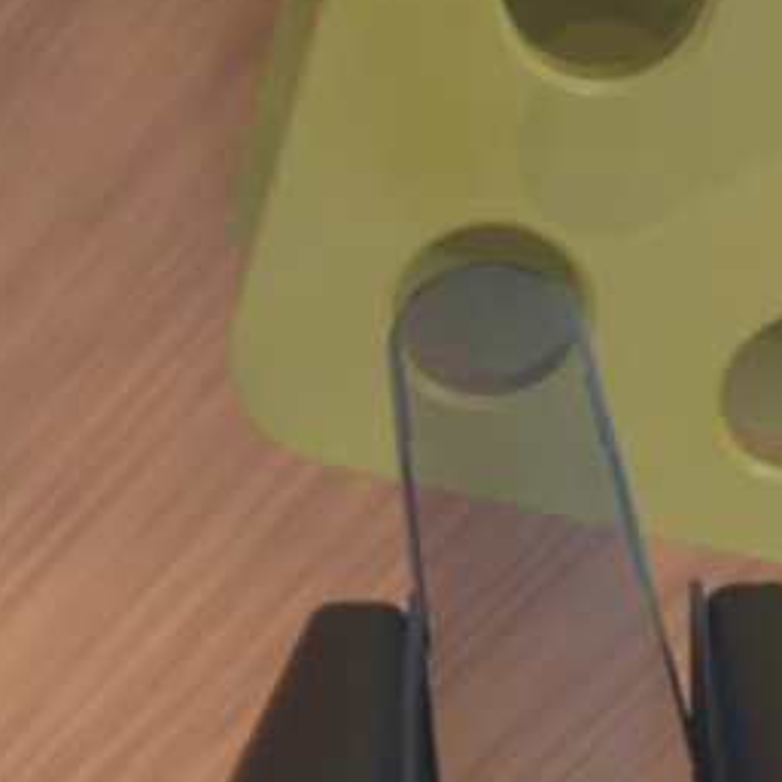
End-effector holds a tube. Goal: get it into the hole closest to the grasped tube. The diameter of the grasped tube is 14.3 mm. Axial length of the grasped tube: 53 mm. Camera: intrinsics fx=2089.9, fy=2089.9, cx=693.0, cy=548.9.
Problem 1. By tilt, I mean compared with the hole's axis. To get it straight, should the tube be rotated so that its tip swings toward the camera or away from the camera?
Away from the camera

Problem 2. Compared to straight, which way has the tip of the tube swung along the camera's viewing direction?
Toward the camera

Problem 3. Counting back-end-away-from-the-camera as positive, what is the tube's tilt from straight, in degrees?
2 degrees

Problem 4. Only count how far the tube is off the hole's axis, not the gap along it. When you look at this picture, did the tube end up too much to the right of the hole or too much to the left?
left

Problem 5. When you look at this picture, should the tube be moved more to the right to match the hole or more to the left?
right

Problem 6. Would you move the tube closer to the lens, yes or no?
No

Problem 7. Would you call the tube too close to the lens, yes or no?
Yes

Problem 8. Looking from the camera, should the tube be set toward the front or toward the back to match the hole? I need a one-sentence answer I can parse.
It should be set toward the back.
